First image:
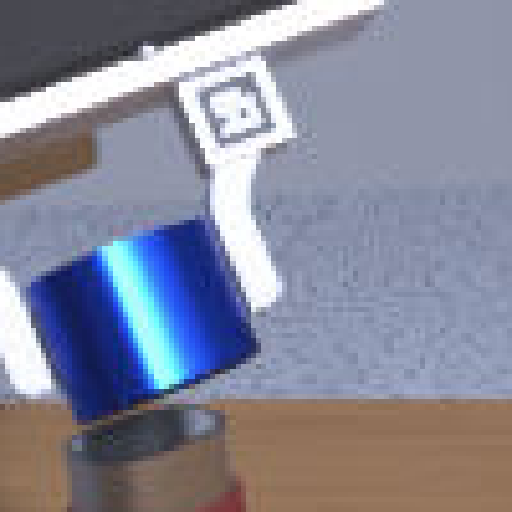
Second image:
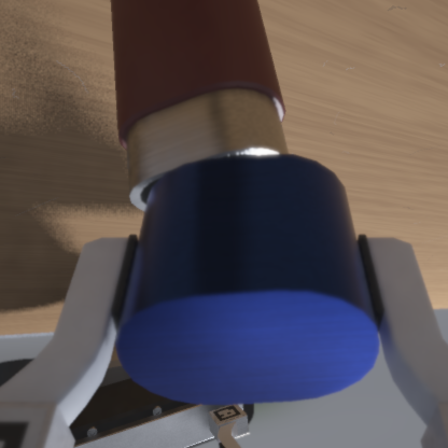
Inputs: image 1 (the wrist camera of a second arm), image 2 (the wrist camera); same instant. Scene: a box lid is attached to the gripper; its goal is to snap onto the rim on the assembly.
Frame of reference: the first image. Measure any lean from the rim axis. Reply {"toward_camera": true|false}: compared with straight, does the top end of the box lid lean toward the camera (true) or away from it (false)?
{"toward_camera": false}
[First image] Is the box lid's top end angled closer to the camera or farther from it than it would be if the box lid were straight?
It's angled farther from the camera.
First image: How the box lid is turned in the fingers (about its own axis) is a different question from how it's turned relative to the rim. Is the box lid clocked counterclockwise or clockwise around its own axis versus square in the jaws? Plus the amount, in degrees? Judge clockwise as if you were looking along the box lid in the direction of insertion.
counterclockwise, 6°
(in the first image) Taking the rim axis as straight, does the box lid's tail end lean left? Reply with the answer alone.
yes
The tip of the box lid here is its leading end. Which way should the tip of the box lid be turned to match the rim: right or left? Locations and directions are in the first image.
Left
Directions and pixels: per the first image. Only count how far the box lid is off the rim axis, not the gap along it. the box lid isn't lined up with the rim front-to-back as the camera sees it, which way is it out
back, away from the camera
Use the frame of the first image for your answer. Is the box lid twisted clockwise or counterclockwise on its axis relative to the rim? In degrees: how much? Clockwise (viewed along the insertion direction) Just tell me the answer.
clockwise, 17°
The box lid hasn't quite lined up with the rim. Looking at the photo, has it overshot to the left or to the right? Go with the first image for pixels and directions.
It has overshot to the right.
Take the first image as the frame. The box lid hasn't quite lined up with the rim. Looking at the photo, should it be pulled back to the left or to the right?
It should be pulled back to the left.
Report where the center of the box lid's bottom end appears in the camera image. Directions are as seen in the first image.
(170, 391)
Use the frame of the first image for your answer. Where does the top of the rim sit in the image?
(145, 432)
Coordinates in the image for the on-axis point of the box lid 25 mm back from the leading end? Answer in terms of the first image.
(118, 262)
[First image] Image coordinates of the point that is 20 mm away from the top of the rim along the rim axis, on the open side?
(132, 324)
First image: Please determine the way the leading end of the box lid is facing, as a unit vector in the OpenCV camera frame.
[0.37, 0.91, -0.16]
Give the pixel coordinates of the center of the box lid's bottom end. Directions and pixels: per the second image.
(247, 214)
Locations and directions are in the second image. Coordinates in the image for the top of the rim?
(212, 186)
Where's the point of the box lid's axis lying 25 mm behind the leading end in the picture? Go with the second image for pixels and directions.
(247, 346)
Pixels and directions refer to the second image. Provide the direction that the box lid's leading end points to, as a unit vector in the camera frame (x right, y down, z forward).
[0.00, -0.60, 0.80]
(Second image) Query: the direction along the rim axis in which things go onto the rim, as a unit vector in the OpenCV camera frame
[-0.18, -0.85, 0.50]
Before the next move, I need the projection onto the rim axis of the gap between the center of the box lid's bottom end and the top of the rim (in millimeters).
7 mm
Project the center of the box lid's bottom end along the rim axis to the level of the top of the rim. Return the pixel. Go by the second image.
(241, 181)
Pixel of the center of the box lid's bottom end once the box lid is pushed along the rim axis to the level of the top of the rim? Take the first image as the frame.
(174, 426)
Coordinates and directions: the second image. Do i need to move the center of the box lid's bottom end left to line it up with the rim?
yes
